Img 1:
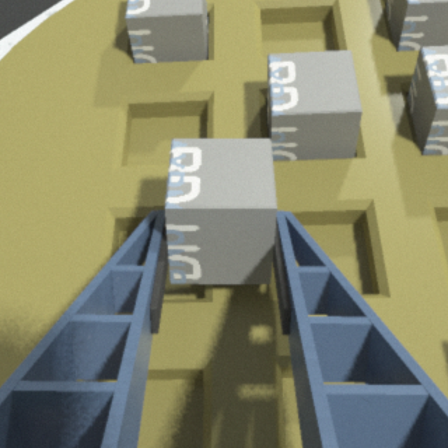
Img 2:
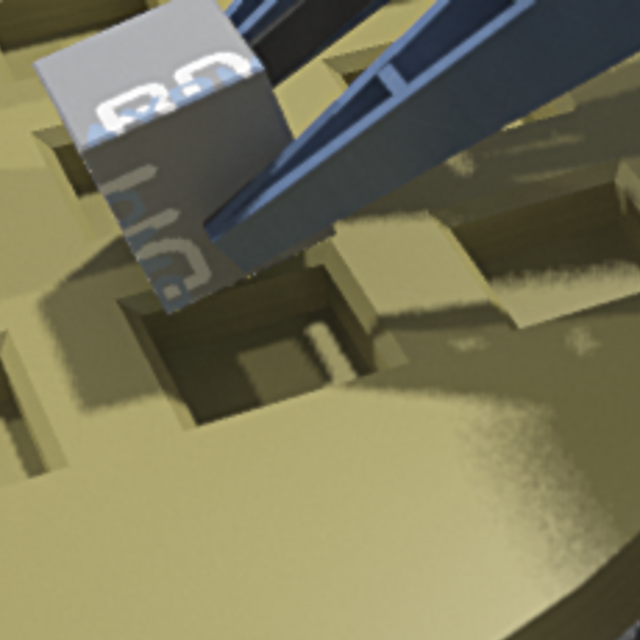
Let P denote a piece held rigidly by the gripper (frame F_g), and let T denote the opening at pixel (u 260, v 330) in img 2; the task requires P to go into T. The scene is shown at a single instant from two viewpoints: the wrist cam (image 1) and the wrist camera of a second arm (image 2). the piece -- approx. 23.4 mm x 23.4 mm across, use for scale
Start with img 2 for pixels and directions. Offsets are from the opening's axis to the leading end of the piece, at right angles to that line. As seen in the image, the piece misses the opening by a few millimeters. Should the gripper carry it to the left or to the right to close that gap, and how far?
To the right, 1.5 mm

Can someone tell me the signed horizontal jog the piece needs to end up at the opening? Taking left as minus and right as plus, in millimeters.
+1.5 mm

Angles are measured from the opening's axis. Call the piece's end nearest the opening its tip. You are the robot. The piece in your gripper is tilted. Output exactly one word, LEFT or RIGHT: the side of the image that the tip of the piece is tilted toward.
RIGHT

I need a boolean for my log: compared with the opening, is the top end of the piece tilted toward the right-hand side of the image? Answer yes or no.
no

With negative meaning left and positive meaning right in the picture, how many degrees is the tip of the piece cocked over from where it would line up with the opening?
12°

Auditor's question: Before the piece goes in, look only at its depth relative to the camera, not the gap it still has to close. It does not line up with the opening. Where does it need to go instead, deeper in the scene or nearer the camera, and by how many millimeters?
Nearer the camera, 16.6 mm

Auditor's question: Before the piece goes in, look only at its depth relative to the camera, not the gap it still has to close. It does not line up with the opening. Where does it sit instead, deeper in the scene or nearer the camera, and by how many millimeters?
Deeper in the scene, 16.6 mm
